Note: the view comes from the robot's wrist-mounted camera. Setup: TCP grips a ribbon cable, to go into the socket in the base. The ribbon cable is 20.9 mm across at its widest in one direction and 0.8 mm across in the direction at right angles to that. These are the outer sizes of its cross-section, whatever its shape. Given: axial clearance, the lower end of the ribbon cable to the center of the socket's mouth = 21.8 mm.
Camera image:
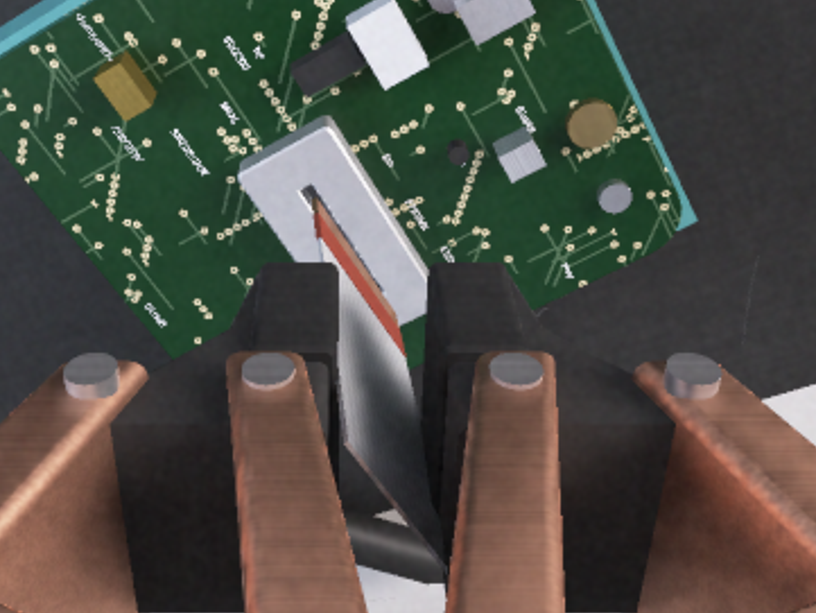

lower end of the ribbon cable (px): (354, 258)
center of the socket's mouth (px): (343, 244)
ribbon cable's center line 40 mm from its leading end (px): (396, 476)
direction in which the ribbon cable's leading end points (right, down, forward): [-0.09, -0.48, 0.87]
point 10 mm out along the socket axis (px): (344, 277)
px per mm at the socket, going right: 6.5
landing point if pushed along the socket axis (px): (350, 184)
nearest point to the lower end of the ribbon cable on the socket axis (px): (347, 323)

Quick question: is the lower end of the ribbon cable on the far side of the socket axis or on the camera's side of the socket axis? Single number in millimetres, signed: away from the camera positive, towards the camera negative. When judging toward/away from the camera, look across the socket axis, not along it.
-10.1

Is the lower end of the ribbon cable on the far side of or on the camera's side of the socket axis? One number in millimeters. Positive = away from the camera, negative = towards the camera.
-10.1

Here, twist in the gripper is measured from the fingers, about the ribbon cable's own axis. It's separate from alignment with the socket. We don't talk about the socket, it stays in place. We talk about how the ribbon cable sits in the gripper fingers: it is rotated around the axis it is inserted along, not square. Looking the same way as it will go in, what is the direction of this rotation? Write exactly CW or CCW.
CCW

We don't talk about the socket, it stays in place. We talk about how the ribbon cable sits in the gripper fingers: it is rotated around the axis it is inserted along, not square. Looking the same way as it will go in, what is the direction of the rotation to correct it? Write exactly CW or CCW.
CW

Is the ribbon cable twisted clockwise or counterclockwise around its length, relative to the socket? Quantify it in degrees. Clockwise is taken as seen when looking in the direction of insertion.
0 deg

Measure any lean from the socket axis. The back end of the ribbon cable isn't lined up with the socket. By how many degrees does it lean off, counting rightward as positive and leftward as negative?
+4°

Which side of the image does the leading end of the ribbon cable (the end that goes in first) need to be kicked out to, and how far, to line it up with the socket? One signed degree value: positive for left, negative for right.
-4°

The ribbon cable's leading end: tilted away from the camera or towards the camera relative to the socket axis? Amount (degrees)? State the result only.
towards, 1 deg

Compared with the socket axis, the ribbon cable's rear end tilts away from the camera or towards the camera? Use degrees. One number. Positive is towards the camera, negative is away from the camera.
-1
